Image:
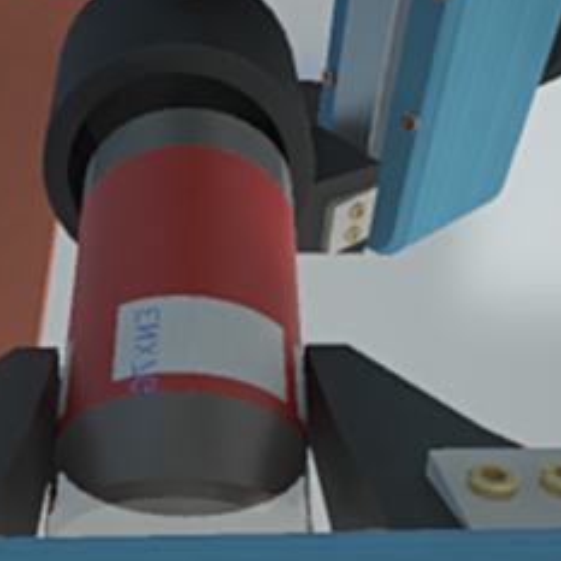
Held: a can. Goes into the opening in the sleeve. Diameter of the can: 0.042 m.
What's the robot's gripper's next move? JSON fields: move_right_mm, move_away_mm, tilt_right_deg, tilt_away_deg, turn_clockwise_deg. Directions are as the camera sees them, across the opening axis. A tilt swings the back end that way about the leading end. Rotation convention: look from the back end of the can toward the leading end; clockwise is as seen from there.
{"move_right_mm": -2.0, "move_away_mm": 1.6, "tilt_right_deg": 2, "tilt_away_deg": -9, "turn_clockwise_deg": 0}
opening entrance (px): [178, 181]
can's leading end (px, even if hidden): [188, 189]
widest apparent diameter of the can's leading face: 184 px
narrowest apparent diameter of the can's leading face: 143 px
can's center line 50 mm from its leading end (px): [183, 389]
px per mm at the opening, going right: 4.7
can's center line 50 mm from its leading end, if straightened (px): [193, 361]
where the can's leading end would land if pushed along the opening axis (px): [188, 174]
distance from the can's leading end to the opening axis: 2.6 mm
